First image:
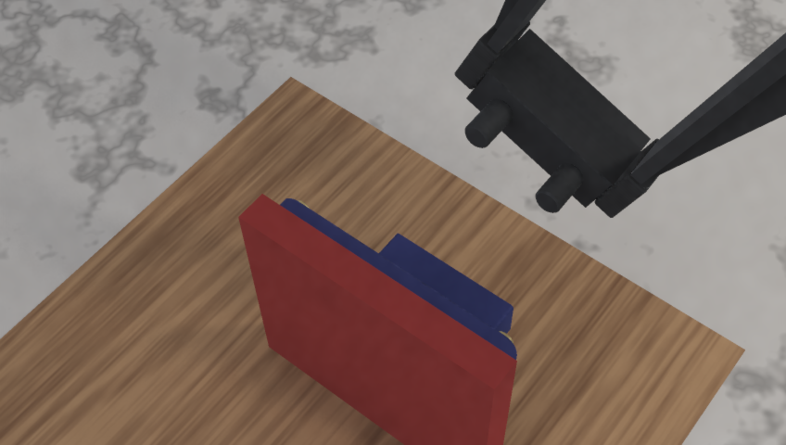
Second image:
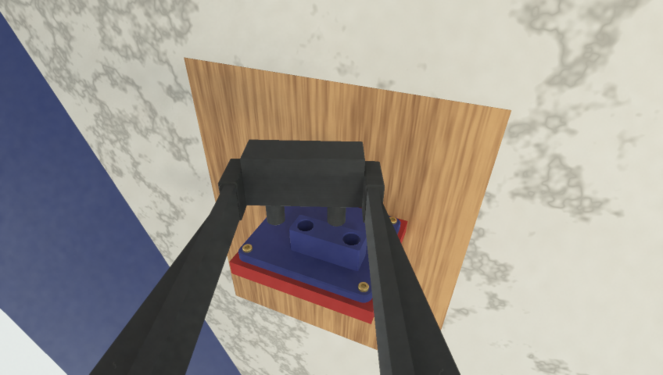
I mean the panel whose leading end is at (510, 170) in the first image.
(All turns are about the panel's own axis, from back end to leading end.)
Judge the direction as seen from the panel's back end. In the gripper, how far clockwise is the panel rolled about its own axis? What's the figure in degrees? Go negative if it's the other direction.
0
